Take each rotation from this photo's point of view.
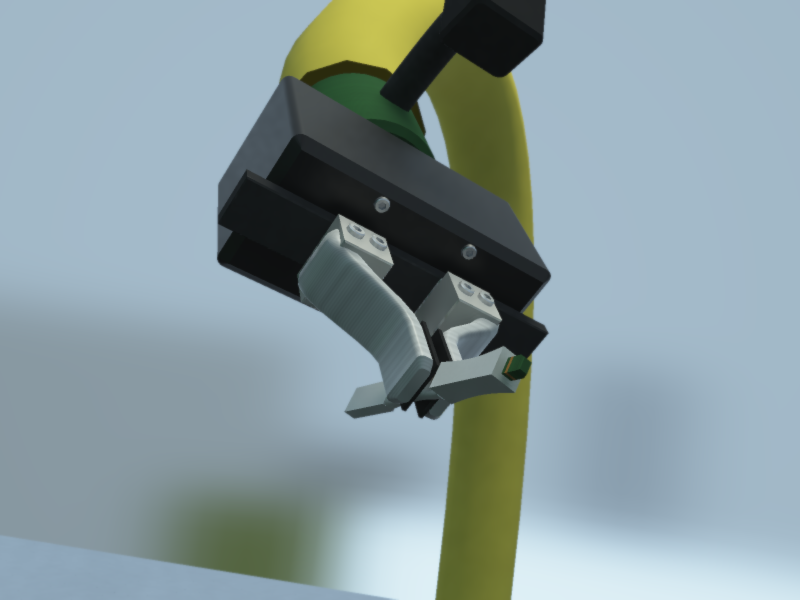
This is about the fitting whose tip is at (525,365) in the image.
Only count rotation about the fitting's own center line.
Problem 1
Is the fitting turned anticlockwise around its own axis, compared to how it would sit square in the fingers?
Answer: No
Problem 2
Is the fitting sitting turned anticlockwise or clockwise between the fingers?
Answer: Clockwise
